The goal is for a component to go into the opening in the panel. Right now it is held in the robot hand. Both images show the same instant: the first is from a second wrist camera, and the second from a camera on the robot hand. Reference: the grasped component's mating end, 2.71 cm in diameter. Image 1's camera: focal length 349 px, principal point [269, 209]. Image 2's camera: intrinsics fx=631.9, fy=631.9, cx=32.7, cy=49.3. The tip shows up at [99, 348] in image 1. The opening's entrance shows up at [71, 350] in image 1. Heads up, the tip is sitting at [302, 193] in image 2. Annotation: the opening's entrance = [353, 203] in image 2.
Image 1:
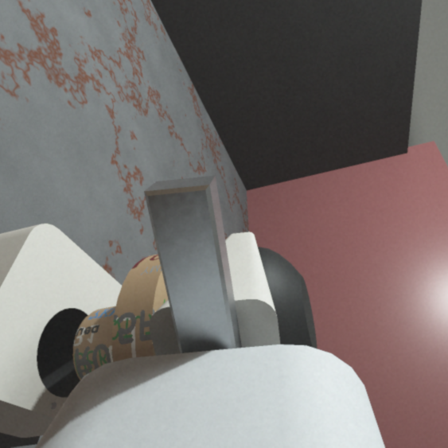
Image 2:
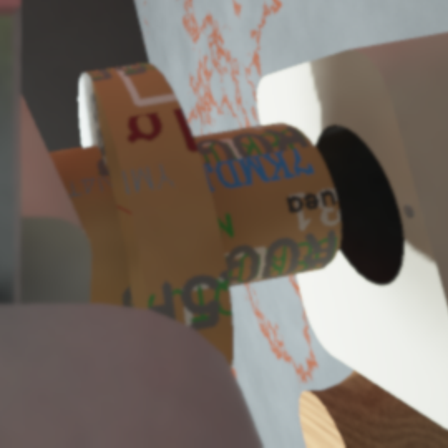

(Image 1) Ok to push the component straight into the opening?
No. Move the component 1.0 mm up in the image and 3.2 mm towards the camera. Then slide it straight in.
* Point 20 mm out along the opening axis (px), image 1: [122, 341]
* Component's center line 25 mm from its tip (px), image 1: [164, 337]
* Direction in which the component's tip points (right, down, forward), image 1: [-0.97, 0.20, 0.15]
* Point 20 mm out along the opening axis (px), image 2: [248, 222]
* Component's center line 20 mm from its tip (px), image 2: [197, 211]
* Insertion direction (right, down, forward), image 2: [0.98, -0.17, 0.04]
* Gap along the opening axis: 8.6 mm
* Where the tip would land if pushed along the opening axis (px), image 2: [347, 184]
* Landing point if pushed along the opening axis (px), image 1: [78, 352]
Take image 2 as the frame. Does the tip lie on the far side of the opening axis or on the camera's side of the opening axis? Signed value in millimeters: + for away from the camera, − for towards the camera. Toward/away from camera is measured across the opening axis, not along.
0.1
